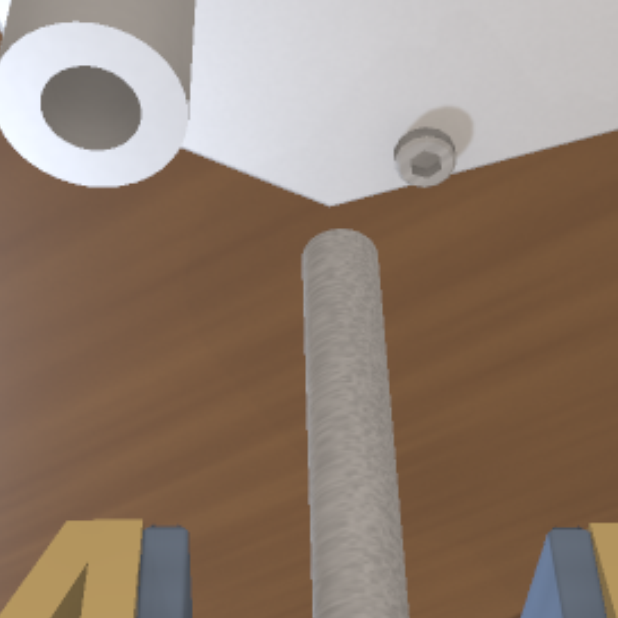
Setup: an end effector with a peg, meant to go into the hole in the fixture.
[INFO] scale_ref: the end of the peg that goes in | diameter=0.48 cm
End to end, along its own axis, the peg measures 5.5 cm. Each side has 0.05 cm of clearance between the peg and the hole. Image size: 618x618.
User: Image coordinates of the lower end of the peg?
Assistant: (340, 258)

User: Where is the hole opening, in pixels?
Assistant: (91, 109)

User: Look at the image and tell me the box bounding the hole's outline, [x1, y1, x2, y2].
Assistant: [40, 65, 141, 150]

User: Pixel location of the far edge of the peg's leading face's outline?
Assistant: (336, 286)

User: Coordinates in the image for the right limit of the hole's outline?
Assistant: (141, 113)

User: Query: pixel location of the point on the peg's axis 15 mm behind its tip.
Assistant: (350, 438)

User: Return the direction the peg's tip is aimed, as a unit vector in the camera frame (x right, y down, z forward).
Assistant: [-0.07, -0.78, 0.63]

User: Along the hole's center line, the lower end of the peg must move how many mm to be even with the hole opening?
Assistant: 3 mm

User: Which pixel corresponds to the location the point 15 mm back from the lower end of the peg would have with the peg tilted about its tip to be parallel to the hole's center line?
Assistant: (350, 438)

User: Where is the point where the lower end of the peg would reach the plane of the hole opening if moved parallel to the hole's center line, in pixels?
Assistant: (338, 226)

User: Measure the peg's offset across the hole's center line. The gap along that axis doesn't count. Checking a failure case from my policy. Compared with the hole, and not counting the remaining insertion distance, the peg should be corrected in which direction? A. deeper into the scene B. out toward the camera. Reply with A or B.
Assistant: B
